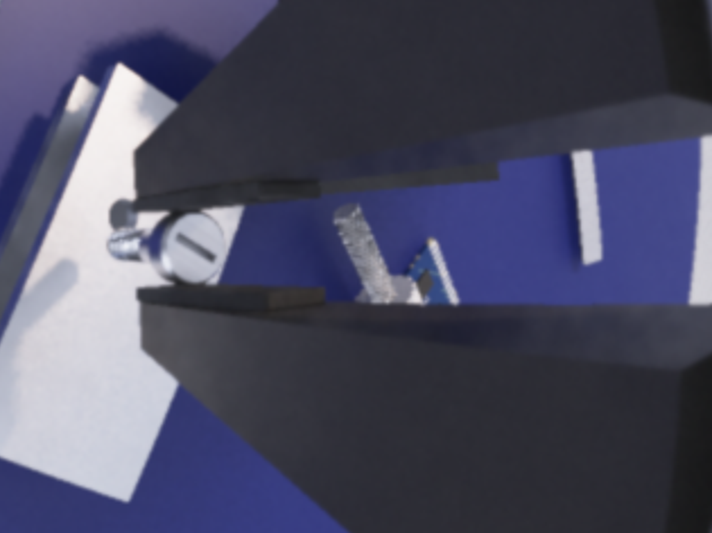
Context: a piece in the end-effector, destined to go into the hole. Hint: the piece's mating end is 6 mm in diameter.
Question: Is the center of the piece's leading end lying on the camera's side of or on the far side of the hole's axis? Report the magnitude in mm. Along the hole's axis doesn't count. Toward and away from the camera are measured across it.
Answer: Camera's side, 7 mm
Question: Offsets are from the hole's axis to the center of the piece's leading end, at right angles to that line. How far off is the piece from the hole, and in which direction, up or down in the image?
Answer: 5 mm down
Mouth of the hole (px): (123,216)
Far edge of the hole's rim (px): (138,216)
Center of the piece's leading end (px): (120,244)
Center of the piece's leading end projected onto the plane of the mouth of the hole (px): (92,243)
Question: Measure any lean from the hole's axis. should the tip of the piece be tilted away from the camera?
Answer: no
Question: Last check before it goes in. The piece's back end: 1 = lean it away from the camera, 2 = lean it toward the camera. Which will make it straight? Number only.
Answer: 1
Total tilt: 8°
